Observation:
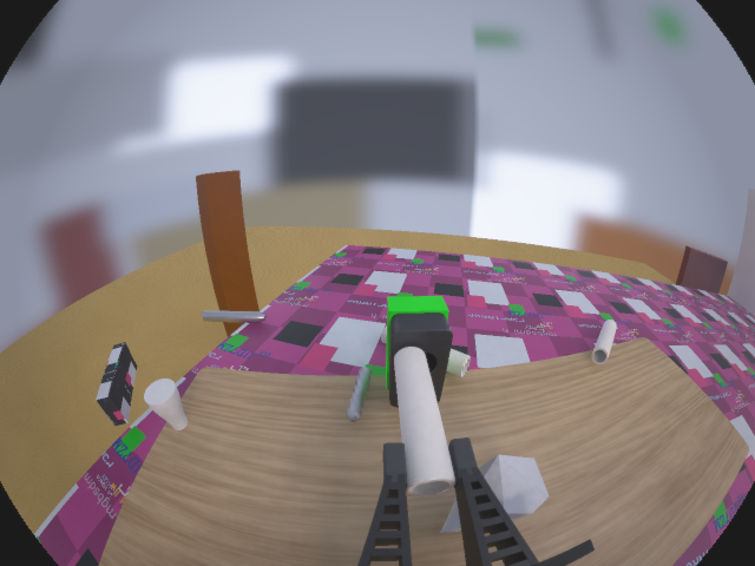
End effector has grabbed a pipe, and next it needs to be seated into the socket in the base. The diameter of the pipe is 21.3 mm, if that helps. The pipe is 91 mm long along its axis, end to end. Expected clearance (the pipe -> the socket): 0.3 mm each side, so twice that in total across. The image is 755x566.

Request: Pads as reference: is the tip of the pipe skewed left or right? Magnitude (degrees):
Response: 1° left

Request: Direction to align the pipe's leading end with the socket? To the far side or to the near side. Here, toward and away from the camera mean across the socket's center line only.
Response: far side

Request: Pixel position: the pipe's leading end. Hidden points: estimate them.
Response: (409, 359)

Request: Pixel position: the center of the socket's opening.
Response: (421, 365)

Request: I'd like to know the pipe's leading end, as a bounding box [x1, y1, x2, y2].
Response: [393, 346, 425, 370]

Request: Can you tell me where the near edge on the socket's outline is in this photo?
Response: (419, 353)

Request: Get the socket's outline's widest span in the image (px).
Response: 31

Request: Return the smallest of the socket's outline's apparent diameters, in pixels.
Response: 22

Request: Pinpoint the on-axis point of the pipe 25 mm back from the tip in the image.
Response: (414, 385)

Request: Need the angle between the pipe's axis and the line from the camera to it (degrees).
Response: 41

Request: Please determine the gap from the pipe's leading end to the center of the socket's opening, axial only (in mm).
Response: 2.7

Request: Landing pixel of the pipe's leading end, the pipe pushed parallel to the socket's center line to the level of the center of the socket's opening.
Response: (409, 356)
